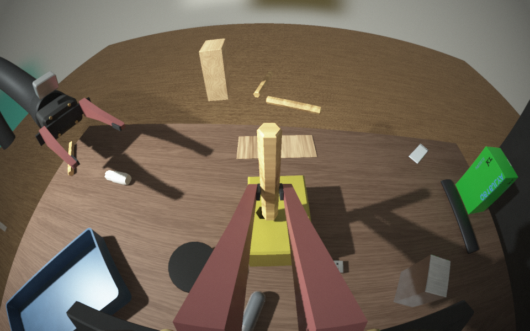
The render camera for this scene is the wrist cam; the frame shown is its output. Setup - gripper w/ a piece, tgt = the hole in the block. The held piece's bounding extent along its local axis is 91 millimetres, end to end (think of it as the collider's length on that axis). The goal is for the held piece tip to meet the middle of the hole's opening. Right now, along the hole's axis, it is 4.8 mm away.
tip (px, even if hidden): (270, 214)
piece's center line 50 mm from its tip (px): (269, 178)
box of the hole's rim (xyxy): [256, 206, 271, 219]
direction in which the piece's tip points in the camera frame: [0.02, 0.66, 0.75]
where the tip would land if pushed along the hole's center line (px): (270, 217)
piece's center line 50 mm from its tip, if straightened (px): (269, 178)
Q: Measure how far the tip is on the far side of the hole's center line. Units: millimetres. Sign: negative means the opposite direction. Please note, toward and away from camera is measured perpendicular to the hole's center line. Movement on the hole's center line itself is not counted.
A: -4.9
